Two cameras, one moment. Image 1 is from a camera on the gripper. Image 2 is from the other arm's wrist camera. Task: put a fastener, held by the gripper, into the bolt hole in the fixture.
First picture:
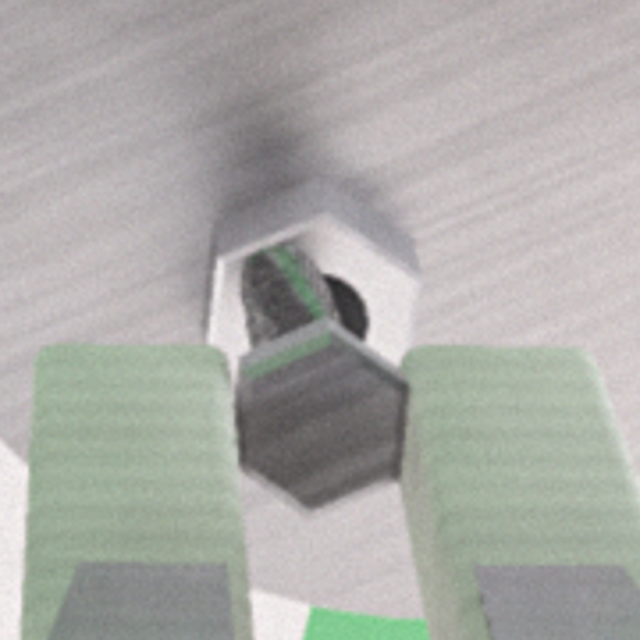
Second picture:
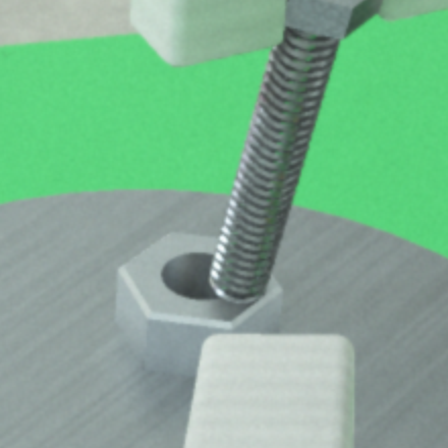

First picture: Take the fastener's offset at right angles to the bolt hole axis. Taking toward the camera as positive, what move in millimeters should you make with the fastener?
-3.0 mm

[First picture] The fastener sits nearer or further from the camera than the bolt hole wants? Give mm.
Nearer, 3.0 mm.

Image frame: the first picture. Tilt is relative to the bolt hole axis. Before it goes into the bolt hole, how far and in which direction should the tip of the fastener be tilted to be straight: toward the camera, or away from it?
13° toward the camera

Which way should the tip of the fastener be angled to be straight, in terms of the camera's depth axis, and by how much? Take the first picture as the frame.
Toward the camera, 13°
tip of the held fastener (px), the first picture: (281, 285)
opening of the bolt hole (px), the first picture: (313, 323)
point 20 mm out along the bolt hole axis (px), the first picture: (339, 485)
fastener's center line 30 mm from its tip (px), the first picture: (313, 401)
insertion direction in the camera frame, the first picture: [0.02, -0.37, 0.93]
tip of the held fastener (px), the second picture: (237, 282)
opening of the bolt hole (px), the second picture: (200, 276)
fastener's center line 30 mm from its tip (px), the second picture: (313, 16)
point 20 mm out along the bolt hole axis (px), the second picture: (215, 71)
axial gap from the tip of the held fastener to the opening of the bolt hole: 0.7 mm
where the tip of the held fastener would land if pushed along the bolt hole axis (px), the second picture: (237, 288)
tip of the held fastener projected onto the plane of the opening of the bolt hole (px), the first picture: (280, 280)

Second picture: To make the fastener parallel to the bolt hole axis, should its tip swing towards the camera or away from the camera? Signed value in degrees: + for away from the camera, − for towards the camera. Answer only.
-11

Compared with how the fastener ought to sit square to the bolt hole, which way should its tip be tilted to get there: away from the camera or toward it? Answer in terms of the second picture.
Toward it
